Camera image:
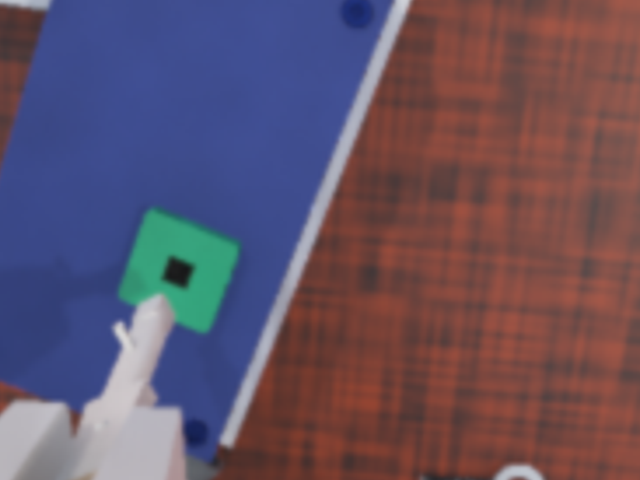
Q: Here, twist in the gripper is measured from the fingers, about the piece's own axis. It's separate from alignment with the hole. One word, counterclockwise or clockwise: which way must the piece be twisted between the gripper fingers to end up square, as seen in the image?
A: clockwise
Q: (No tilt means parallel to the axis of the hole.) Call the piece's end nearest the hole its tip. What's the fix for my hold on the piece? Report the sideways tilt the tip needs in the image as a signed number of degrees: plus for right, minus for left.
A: 2°
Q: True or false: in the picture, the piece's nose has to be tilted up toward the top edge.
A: False
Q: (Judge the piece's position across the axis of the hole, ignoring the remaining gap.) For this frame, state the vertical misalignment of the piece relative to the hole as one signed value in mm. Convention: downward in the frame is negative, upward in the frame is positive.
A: -3.1 mm
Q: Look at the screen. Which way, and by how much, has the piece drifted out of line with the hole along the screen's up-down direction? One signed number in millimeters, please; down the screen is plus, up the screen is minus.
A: +3.1 mm
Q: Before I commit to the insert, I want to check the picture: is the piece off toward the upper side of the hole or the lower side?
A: It's off toward the lower side in the picture.
